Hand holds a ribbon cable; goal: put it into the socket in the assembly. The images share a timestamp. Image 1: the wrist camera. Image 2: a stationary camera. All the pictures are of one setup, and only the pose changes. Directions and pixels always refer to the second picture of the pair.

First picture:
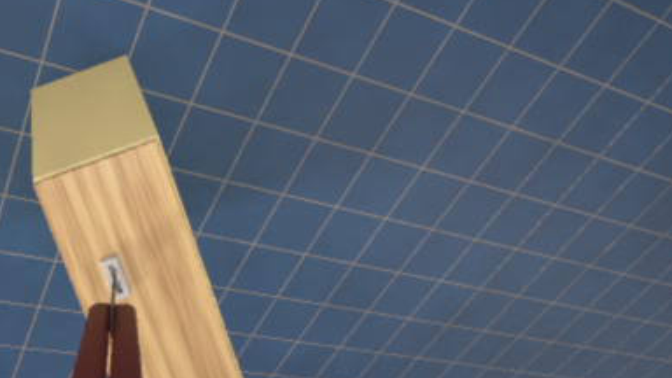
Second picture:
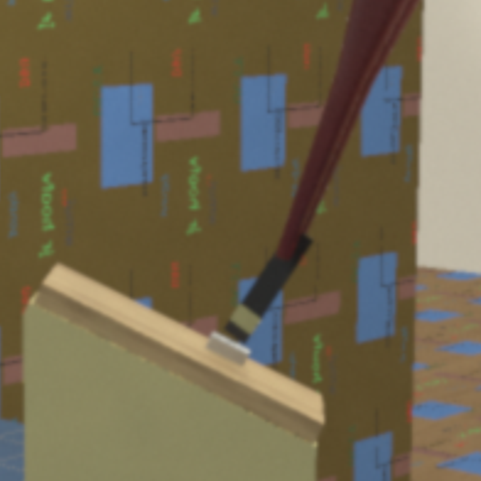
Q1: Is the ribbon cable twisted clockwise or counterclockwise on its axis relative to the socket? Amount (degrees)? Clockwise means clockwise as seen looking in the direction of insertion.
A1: Clockwise, 21°
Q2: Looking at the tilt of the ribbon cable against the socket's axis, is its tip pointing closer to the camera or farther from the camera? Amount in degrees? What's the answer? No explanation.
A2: Farther, 2°
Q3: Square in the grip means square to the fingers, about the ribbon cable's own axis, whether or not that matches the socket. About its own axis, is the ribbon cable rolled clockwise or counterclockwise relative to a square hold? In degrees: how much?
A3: 0°
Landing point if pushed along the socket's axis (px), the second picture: (231, 342)
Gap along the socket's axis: 1.9 mm

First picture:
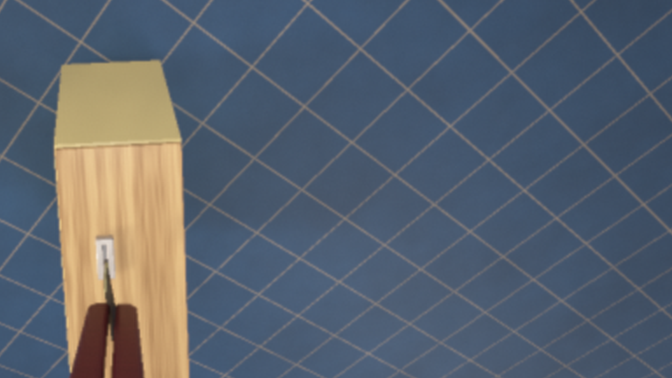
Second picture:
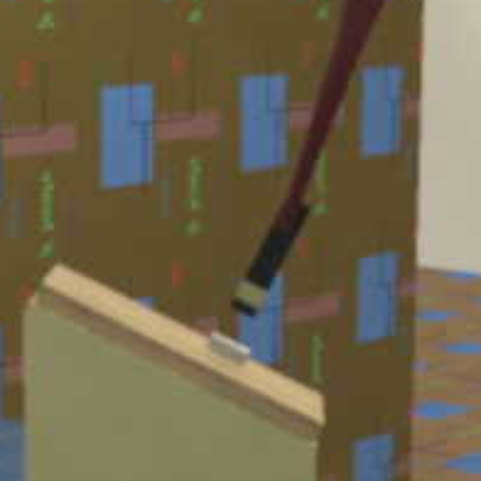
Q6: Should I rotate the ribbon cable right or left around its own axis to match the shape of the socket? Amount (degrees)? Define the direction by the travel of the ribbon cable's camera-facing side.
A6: Right, 6°
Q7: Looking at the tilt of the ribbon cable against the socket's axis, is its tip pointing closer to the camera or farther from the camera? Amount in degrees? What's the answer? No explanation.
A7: Farther, 3°
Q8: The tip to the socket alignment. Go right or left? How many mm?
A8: Right, 1.3 mm
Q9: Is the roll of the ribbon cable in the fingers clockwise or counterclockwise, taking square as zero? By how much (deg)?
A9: Clockwise, 2°
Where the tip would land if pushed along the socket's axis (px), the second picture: (227, 340)
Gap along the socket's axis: 10.0 mm

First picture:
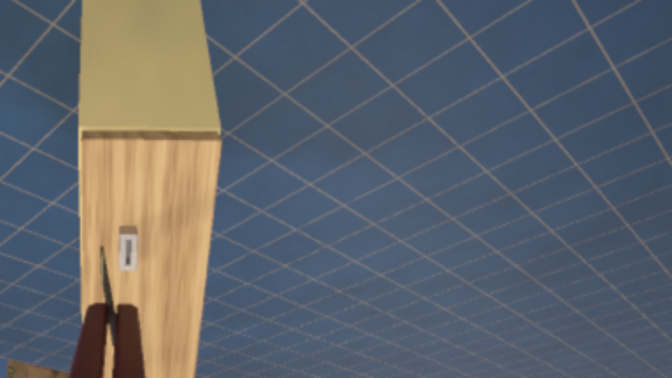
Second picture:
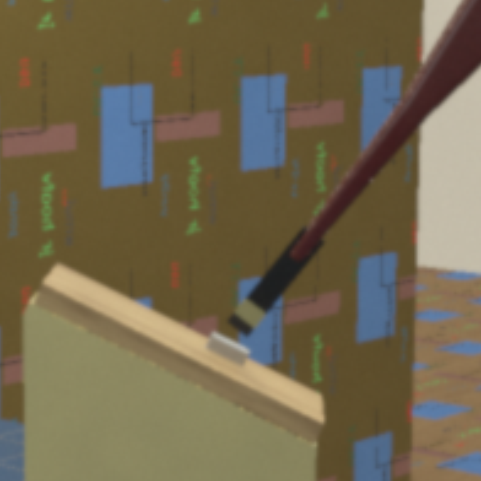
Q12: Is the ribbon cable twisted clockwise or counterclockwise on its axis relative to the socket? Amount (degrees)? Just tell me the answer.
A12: Clockwise, 1°
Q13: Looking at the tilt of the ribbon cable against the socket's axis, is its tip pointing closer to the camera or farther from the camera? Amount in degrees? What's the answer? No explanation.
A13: Farther, 3°
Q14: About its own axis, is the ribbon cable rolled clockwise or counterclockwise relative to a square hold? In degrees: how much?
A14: Clockwise, 1°
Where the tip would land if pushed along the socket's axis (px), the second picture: (232, 337)
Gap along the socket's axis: 3.1 mm
